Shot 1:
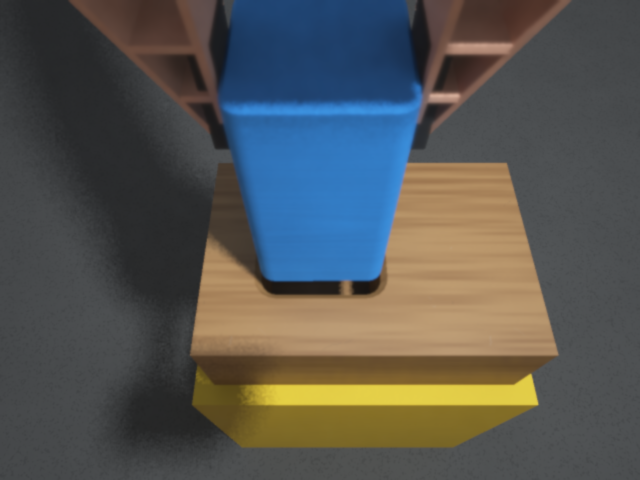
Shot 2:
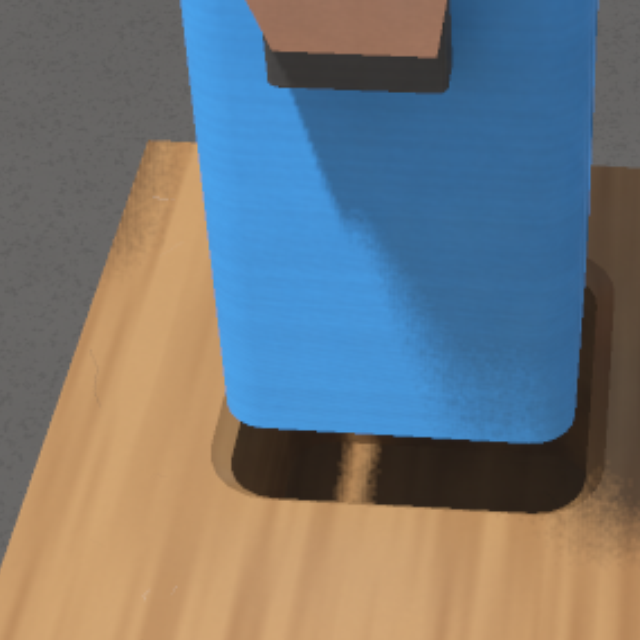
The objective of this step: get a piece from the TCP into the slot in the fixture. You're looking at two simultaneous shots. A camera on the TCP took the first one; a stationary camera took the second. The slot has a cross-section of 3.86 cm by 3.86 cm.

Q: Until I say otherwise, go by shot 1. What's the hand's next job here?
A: It's lined up and straight, so guide it straight in.
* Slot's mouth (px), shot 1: [320, 239]
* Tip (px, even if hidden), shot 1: [320, 230]
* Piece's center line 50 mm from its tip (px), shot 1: [320, 114]
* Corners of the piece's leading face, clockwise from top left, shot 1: [269, 187], [372, 186], [378, 279], [263, 279]
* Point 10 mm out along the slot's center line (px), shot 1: [320, 223]
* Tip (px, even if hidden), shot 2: [416, 322]
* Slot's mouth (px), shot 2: [421, 366]
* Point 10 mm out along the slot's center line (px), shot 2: [420, 300]
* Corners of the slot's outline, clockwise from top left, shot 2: [279, 245], [599, 263], [583, 503], [220, 482]
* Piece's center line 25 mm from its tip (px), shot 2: [410, 143]
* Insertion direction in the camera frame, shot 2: [-0.03, 0.75, 0.66]
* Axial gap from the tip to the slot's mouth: 7 mm
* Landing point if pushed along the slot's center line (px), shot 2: [417, 366]
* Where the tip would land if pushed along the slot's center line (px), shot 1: [320, 241]
